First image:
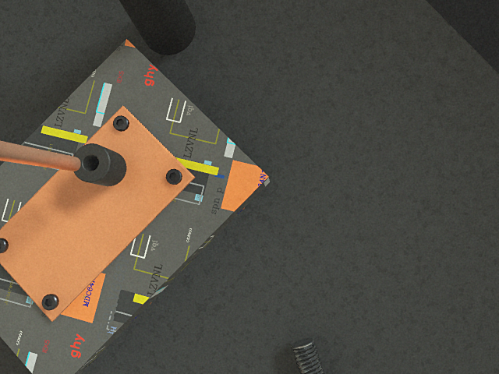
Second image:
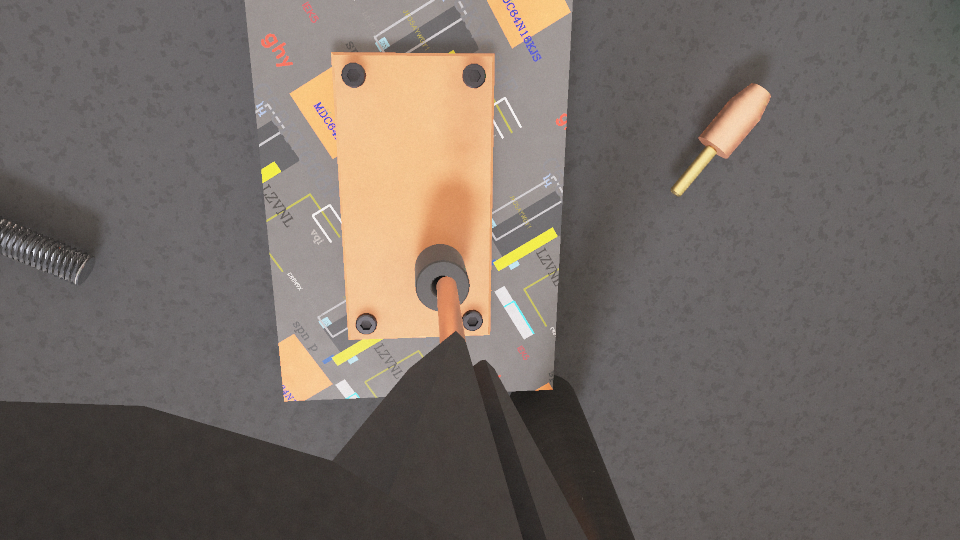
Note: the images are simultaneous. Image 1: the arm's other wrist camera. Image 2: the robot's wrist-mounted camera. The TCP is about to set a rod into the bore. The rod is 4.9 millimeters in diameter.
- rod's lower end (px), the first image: (73,164)
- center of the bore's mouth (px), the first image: (90,162)
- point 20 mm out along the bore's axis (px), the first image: (60,153)
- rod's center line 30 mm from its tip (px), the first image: (15,153)
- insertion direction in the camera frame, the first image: [0.07, 0.09, 0.99]
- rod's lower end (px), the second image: (446,286)
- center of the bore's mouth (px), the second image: (442,286)
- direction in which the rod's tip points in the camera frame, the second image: [-0.07, -0.26, 0.96]
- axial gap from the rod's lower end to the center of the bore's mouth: 7 mm
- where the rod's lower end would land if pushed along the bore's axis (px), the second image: (444,276)
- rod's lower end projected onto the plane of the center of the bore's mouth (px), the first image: (84,166)
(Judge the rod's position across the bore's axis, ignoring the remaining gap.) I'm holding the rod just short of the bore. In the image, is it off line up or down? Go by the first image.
down
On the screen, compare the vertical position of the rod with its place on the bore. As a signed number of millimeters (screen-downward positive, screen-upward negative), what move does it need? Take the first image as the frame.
-2 mm
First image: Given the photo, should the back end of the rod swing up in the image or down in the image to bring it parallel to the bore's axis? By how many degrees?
up, 3.0°
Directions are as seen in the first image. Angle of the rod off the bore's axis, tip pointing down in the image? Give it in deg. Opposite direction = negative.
-3.0
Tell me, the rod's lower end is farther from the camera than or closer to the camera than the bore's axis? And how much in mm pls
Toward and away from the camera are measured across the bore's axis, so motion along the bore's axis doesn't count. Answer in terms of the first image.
farther, 2 mm
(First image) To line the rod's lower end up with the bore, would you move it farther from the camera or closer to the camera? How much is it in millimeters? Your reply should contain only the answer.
closer, 2 mm
